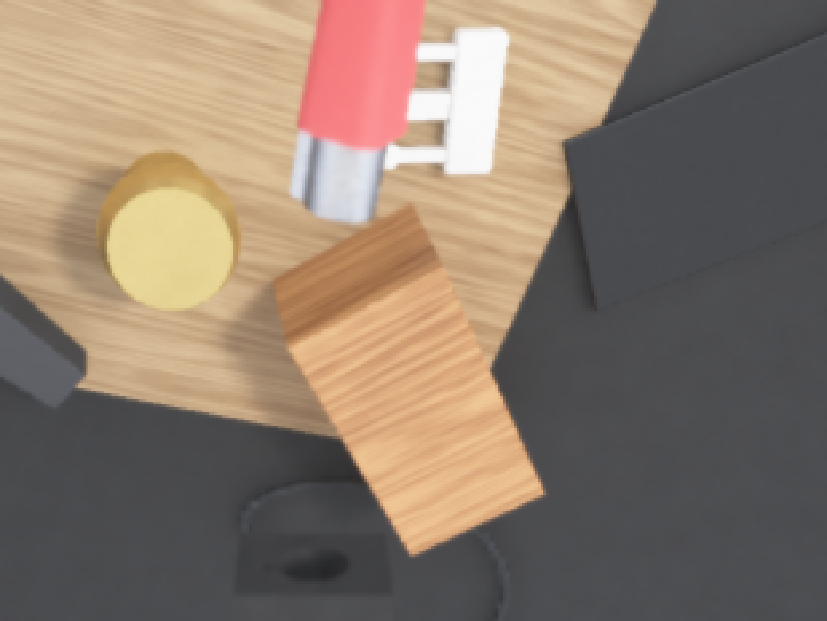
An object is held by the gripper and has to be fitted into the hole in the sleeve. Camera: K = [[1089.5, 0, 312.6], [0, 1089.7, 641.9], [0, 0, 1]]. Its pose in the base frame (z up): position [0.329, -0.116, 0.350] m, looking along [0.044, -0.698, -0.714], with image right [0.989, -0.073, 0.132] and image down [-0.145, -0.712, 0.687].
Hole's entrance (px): (313, 563)
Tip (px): (337, 208)
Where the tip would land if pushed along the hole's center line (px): (334, 549)
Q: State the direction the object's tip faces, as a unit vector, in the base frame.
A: [-0.24, -0.97, 0.02]
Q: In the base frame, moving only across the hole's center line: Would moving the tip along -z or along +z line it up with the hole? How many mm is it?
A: +z, 3.6 mm
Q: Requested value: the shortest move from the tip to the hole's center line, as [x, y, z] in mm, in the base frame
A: [-3.1, 1.1, 3.6]
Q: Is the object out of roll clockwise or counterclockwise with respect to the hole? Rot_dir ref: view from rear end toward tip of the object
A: Clockwise
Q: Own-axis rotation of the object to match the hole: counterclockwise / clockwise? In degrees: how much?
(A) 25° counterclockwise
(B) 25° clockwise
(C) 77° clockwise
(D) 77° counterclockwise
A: A
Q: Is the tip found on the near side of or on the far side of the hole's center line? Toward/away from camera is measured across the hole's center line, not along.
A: Far side
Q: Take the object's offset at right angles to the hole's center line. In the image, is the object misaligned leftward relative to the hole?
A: No
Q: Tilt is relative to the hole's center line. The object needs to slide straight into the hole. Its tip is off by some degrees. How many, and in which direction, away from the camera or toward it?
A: 10 degrees, away from the camera.
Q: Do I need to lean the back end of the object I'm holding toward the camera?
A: No.
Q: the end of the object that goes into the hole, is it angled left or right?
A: left
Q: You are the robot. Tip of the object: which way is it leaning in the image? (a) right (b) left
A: b
